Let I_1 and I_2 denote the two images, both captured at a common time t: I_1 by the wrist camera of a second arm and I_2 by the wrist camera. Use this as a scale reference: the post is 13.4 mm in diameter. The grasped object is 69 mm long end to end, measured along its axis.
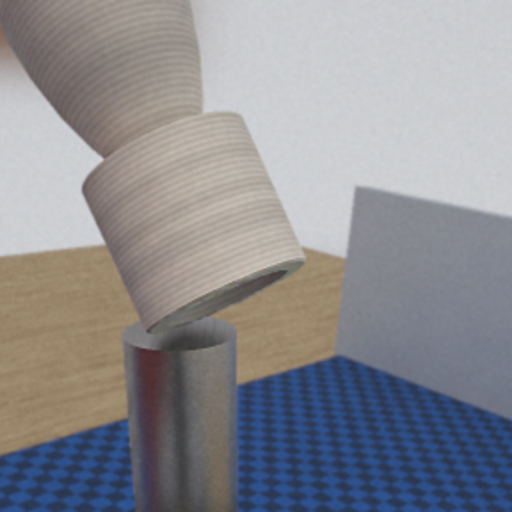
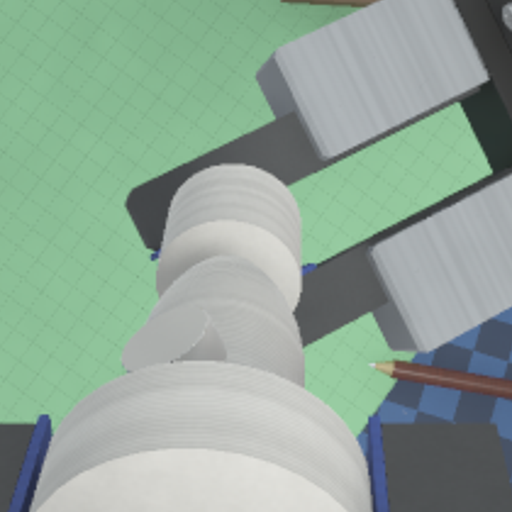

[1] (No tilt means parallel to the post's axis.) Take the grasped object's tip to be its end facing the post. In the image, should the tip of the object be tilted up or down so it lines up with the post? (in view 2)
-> down
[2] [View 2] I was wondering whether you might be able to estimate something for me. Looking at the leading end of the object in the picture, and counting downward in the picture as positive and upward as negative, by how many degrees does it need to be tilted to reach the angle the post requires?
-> +31.5°
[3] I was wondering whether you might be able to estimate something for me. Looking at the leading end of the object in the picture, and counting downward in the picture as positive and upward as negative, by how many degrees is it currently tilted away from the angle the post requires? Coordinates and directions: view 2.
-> -31.5°
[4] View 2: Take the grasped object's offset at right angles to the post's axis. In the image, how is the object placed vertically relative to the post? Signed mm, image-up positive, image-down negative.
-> +7.4 mm
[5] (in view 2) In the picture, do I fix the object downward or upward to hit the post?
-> Fix it downward in the picture.
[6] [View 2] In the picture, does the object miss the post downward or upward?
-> It misses upward in the picture.
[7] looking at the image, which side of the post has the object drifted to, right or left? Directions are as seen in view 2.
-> right
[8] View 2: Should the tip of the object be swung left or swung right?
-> It should be swung left.
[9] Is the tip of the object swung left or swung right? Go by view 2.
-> It's swung right.
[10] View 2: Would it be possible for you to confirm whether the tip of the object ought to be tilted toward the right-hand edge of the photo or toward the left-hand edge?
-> It ought to be tilted toward the left-hand edge.
